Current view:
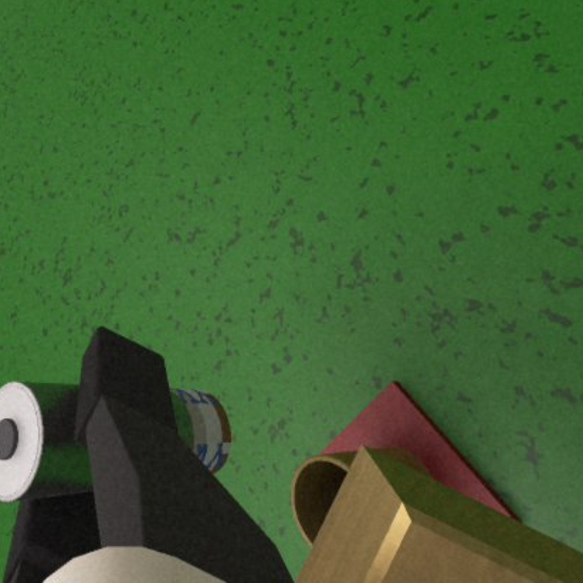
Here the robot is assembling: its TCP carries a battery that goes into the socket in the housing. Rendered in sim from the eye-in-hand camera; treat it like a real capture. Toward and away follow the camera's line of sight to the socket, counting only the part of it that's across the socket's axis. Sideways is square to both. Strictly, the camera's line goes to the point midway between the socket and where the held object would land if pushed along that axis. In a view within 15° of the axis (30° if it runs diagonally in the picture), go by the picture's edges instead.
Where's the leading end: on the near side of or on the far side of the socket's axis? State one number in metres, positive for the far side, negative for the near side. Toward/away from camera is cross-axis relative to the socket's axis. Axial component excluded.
+0.019
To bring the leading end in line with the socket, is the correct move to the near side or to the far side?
near side
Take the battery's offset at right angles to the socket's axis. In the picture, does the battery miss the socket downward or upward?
It misses upward in the picture.
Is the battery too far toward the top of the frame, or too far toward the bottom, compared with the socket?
Too far toward the top
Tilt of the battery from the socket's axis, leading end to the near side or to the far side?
far side
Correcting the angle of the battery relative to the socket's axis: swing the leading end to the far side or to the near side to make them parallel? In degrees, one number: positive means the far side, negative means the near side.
-2
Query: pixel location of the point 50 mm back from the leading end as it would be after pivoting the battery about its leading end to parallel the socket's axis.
(71, 437)
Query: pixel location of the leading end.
(200, 431)
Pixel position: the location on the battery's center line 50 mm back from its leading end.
(76, 436)
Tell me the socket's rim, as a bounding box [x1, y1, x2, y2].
[294, 460, 371, 561]
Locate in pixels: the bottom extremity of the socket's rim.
(345, 561)
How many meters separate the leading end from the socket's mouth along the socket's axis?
0.028 m
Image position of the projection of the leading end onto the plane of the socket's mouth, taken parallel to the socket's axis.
(253, 428)
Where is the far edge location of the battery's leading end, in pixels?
(171, 436)
